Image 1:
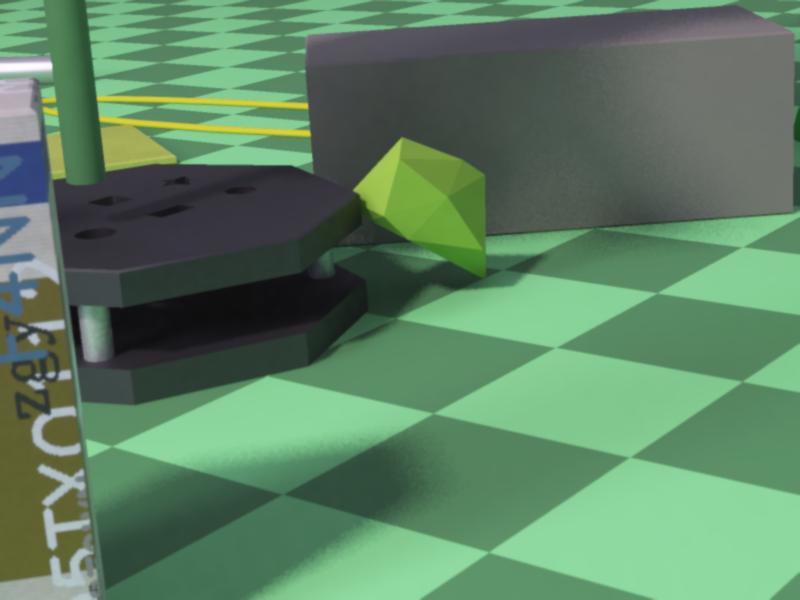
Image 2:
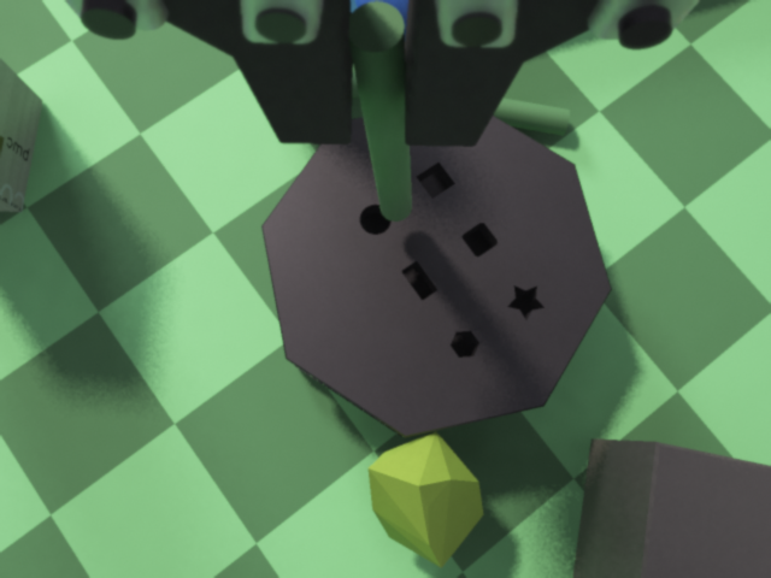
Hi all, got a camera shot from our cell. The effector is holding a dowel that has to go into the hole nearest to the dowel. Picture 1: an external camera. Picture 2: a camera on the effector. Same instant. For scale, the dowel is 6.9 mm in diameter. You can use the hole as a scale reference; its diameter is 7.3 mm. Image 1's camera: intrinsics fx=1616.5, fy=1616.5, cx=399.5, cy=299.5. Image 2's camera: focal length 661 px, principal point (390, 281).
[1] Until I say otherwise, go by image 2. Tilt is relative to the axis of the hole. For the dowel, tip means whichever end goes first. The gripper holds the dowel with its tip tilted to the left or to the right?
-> The tip is tilted to the right.

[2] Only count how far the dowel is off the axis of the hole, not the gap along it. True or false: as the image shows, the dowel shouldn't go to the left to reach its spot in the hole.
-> False

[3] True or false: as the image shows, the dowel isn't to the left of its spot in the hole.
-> True
